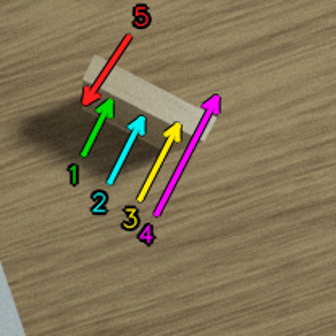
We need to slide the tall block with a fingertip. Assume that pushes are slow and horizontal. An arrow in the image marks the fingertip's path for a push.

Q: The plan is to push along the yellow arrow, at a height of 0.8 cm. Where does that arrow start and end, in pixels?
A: From (140, 199) to (177, 125)

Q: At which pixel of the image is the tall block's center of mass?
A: (138, 112)

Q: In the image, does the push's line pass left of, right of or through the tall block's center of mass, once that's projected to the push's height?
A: Right of it

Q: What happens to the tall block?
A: It slides, and turns counterclockwise by about 25° (seen from above).
